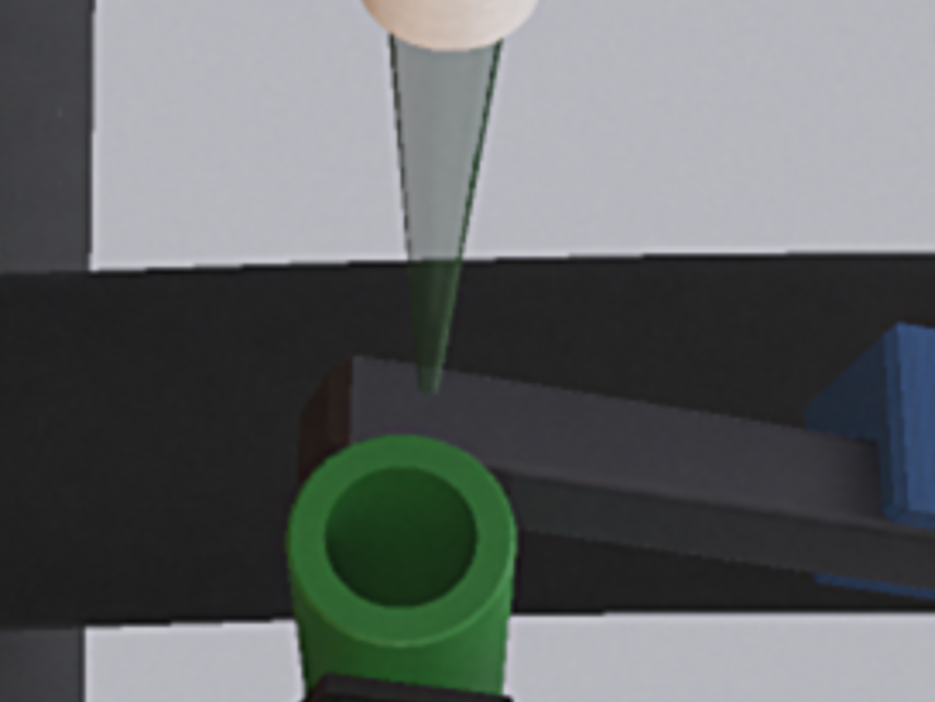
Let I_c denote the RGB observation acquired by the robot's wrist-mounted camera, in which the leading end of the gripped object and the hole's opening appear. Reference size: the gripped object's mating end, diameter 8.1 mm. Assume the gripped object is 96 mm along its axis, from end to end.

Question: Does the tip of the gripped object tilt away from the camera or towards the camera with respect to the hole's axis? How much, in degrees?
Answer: Towards, 4 degrees
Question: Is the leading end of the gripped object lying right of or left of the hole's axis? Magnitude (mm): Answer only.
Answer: Right, 2.4 mm
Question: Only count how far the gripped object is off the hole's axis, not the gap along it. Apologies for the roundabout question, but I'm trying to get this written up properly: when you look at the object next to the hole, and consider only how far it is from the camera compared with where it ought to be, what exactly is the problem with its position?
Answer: It's too far from the camera
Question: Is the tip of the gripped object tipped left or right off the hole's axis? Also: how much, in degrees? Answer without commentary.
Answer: Left, 1 degree
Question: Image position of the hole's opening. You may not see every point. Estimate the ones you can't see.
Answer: x=400, y=536
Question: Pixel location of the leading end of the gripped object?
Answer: x=428, y=385
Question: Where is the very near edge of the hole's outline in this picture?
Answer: x=401, y=608
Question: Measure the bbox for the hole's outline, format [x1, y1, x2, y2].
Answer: [324, 467, 476, 608]
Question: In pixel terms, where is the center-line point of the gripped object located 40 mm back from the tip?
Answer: x=442, y=91
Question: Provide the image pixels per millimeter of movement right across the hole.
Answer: 11.5
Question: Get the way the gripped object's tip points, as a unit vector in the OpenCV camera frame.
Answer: [-0.03, 0.49, 0.87]
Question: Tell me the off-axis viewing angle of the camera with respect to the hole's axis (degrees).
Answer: 23 degrees
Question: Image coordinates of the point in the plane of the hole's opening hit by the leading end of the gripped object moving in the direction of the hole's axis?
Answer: x=427, y=496
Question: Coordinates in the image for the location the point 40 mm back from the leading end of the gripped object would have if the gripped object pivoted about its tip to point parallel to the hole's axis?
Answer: x=428, y=124
